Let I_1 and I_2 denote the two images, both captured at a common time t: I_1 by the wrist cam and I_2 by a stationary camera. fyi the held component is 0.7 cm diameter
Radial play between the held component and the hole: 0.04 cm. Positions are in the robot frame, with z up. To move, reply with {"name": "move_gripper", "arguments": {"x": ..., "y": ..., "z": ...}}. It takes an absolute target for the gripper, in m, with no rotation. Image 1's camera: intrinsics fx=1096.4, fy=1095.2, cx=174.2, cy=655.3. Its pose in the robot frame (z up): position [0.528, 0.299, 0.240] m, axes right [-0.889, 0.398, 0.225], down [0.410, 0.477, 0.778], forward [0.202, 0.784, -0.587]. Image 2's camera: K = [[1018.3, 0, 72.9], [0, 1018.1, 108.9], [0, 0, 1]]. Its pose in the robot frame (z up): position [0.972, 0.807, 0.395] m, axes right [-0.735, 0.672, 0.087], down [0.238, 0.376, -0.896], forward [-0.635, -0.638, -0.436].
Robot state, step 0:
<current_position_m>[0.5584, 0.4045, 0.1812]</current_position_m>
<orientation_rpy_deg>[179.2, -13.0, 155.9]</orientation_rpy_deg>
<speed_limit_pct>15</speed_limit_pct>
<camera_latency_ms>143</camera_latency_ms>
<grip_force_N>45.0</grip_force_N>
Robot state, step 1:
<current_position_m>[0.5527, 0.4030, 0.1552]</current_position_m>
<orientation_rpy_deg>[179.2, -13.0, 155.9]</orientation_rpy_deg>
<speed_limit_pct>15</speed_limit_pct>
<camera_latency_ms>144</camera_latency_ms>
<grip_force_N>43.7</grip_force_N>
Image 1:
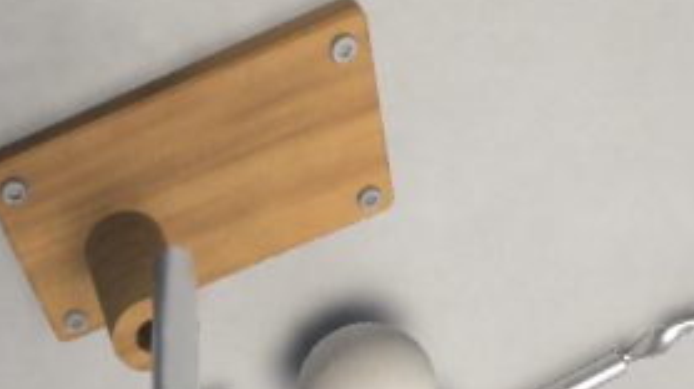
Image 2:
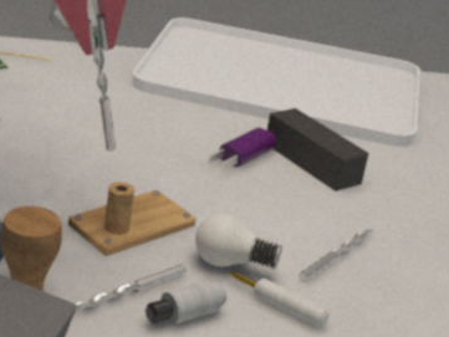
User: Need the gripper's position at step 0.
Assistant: [0.5584, 0.4045, 0.1812]
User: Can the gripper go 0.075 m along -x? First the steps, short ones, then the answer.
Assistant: Now at [0.5527, 0.4030, 0.1552]
Move by [-0.0750, 0.0000, 0.0000]
x: 0.5527 - 0.0750 = 0.4777
y: 0.4030 + 0.0000 = 0.4030
z: 0.1552 + 0.0000 = 0.1552
=> {"name": "move_gripper", "arguments": {"x": 0.4777, "y": 0.4030, "z": 0.1552}}
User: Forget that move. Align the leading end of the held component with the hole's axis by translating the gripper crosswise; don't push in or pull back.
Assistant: {"name": "move_gripper", "arguments": {"x": 0.5631, "y": 0.4257, "z": 0.1552}}
